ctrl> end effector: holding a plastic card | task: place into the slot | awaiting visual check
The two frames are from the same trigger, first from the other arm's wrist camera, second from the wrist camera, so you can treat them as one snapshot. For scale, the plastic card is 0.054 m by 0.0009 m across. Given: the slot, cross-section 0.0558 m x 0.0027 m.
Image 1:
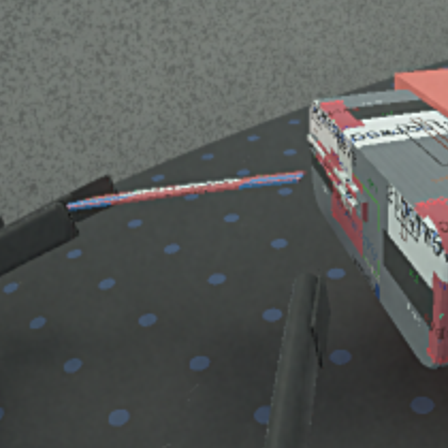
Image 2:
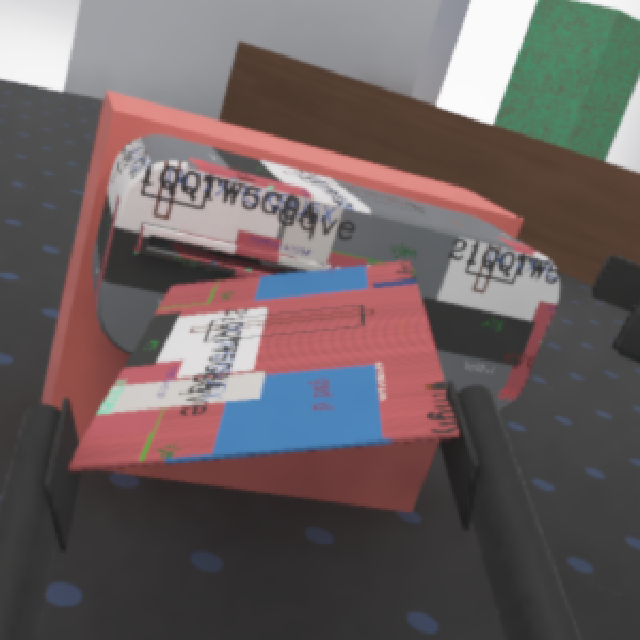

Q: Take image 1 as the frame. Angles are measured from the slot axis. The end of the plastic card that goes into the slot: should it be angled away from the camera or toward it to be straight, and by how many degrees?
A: Away from the camera, 15°
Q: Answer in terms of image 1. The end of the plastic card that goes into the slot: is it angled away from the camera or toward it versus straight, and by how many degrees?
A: Toward the camera, 15°
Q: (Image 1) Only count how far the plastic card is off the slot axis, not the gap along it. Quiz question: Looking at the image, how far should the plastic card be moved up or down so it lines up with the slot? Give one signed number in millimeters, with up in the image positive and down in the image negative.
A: -0.9 mm
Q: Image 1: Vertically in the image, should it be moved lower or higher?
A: Lower
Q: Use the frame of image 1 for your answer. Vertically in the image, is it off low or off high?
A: High
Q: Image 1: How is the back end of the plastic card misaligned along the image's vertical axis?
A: Tilted up
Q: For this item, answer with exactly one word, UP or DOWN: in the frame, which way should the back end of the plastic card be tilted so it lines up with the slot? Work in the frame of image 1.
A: DOWN
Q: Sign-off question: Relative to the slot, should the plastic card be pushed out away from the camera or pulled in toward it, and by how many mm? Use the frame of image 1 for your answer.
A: Out away from the camera, 3.5 mm
